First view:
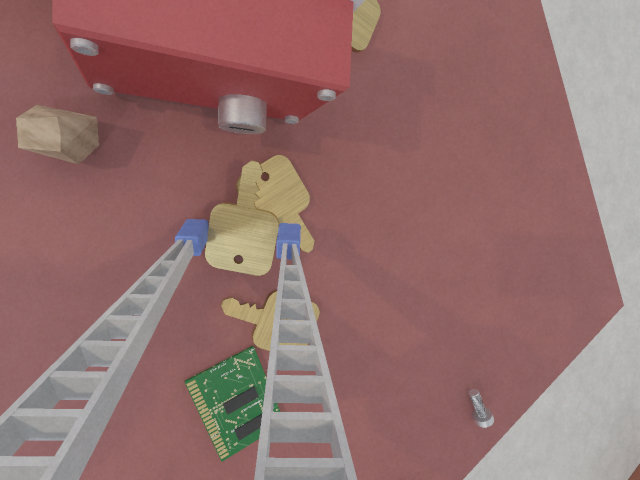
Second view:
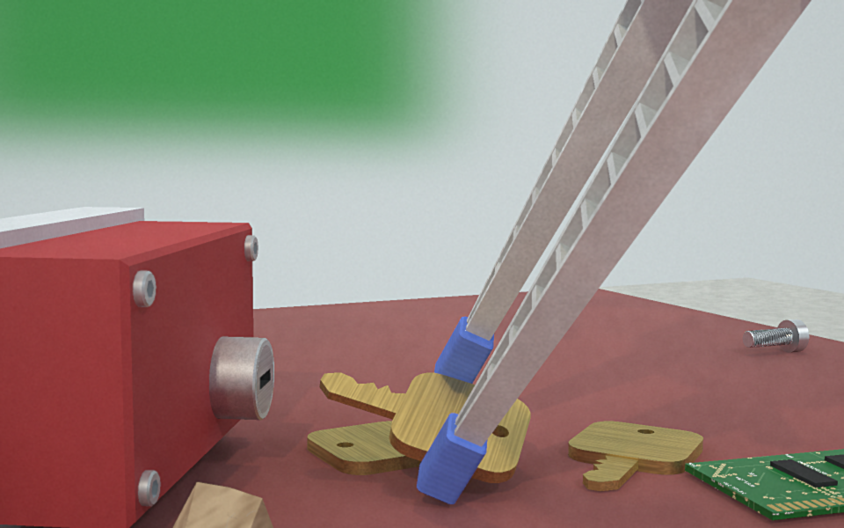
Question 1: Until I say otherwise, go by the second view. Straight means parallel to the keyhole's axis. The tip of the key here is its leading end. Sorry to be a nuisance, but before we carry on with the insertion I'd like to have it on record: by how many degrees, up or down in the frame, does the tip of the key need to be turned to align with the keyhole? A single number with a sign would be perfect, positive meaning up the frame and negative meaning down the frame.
-15°
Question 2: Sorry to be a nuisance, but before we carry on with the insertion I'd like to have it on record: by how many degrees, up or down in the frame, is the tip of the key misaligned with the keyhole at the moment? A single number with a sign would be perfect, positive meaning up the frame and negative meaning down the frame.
+15°
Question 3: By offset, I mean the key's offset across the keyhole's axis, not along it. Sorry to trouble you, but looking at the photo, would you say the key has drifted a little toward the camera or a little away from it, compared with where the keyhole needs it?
away
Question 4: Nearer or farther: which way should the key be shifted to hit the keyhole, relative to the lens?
Nearer
